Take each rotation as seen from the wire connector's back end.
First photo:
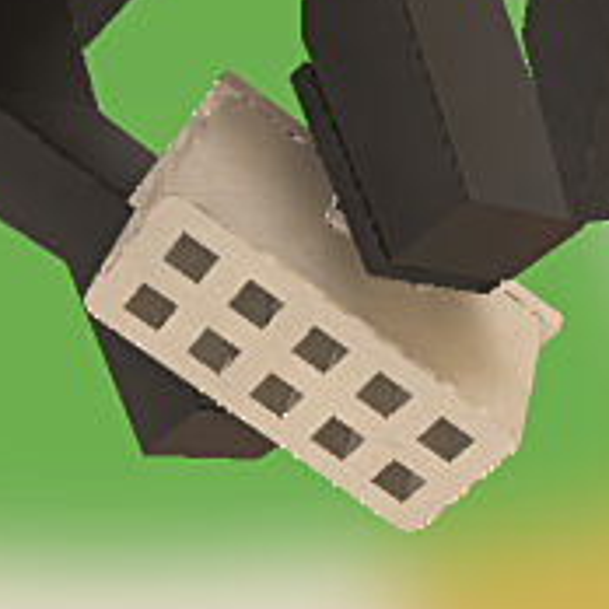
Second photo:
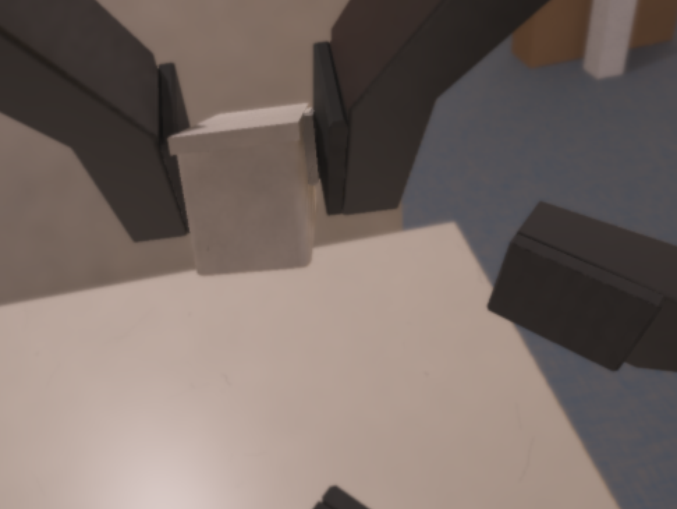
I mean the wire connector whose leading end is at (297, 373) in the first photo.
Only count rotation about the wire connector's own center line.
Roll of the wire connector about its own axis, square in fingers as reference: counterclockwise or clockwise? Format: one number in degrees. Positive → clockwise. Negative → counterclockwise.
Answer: 7

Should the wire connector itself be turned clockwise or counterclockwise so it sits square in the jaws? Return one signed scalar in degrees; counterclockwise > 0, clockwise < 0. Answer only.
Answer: 7
